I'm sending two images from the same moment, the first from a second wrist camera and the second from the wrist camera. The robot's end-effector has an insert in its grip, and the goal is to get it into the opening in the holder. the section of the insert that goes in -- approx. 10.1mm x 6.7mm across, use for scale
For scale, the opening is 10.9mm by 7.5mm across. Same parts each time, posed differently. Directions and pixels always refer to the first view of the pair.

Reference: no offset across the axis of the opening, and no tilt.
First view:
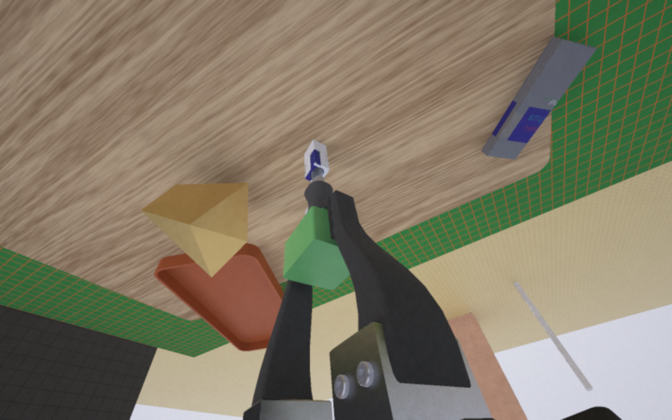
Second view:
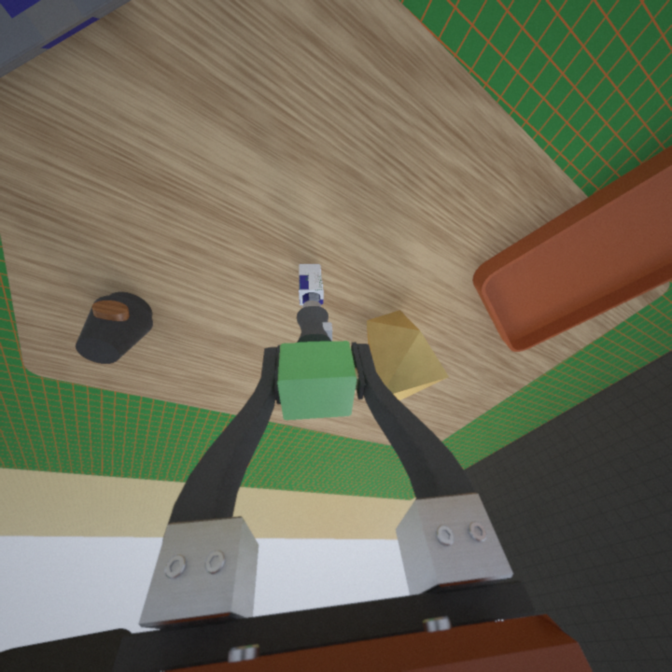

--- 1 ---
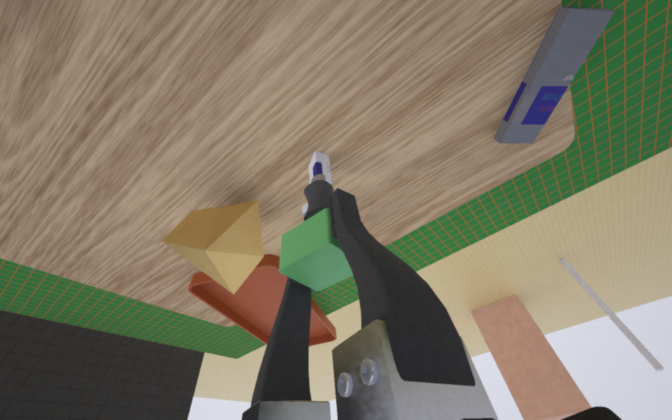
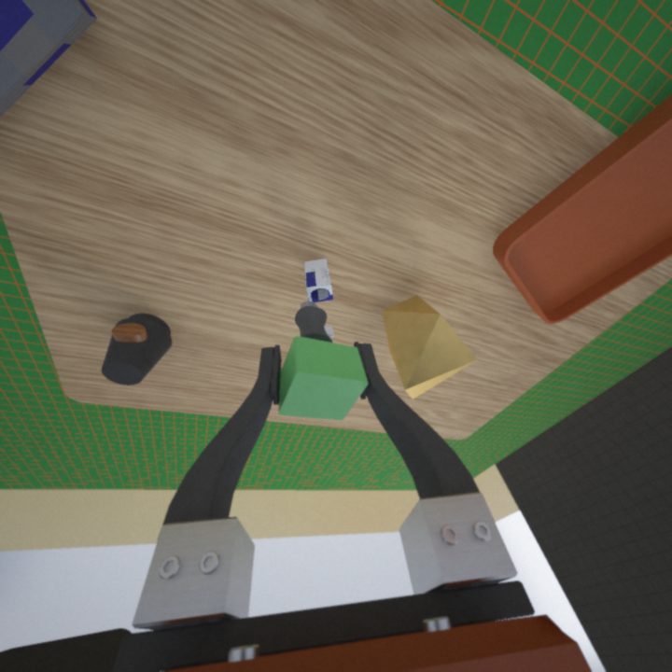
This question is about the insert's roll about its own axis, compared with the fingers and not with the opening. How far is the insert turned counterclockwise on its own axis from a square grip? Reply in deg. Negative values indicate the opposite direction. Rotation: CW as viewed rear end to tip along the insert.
-19
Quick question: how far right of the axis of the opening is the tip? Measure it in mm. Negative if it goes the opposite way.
-1
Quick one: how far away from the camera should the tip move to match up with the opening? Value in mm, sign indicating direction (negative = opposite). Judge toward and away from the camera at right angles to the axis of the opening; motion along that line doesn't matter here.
+8
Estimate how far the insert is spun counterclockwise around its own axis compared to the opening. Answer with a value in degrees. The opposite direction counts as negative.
-28
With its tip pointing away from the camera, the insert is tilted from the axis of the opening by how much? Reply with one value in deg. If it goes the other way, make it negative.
-2
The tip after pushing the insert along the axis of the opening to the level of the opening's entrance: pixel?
(317, 176)
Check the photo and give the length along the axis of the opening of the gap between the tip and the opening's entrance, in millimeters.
3 mm

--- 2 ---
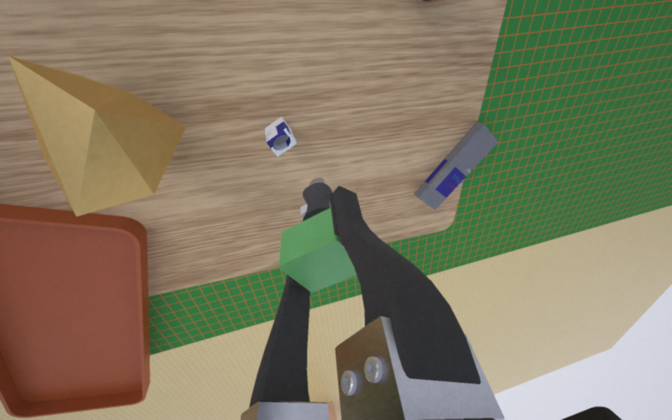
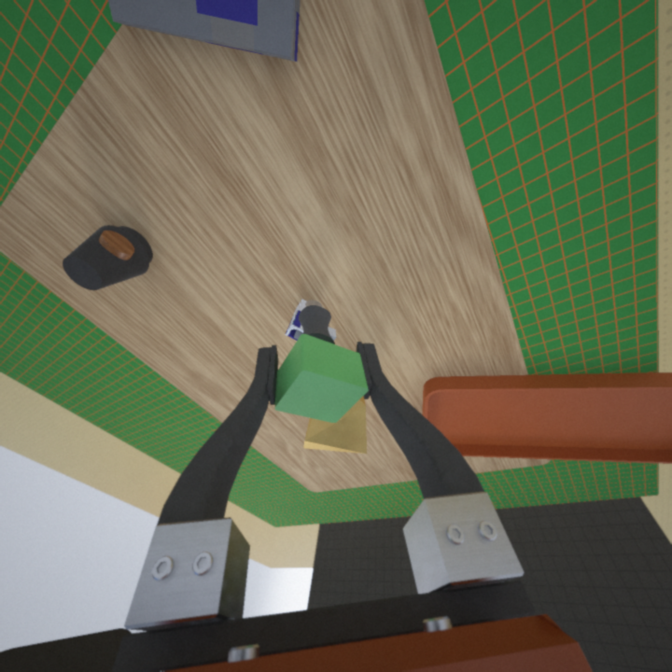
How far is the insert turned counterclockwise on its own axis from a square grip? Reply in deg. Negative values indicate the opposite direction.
-28
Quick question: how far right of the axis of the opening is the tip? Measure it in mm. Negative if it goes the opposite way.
+10
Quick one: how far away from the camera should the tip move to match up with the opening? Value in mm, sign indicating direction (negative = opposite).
-28
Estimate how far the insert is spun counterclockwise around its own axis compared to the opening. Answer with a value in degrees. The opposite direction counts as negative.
0
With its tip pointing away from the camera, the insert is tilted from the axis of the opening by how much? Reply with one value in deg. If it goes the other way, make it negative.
-7
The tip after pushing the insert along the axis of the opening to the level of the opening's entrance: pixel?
(314, 179)
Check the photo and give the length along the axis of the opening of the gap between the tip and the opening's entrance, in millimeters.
5 mm

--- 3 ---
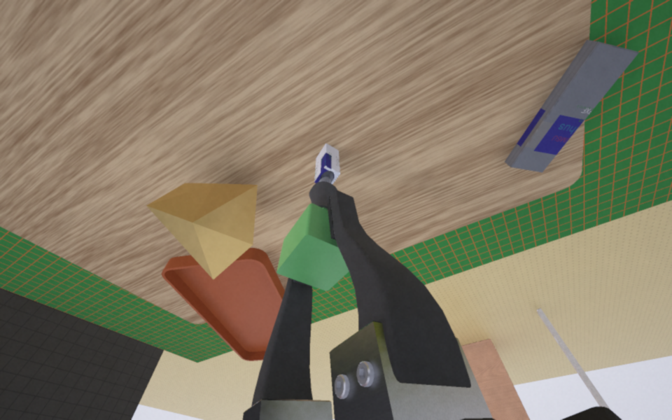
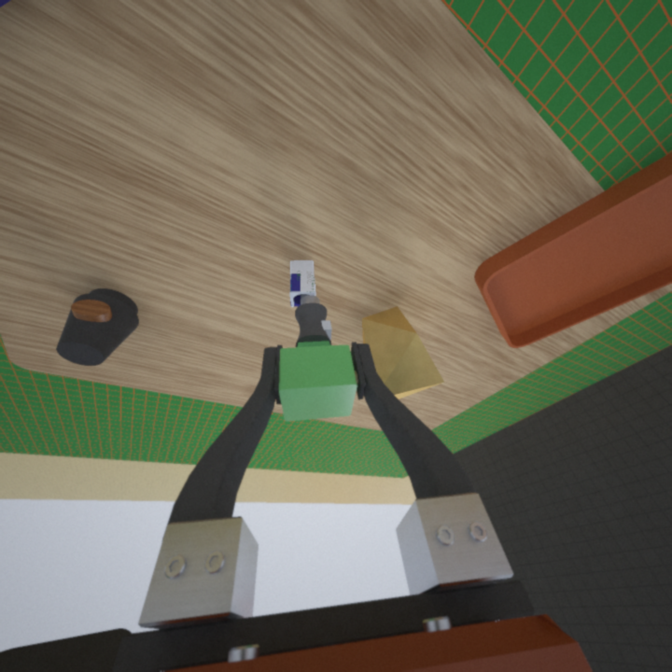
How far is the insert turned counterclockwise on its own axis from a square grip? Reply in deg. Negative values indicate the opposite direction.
0
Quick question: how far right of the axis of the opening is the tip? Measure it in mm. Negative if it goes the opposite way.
-2
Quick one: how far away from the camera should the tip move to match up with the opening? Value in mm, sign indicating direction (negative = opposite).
-3
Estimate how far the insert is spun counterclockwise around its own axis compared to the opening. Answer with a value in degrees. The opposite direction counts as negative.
0
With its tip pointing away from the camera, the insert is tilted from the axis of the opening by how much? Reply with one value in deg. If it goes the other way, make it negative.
0
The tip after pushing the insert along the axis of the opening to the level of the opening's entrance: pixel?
(324, 182)
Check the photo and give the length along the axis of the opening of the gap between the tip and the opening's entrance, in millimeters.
0 mm
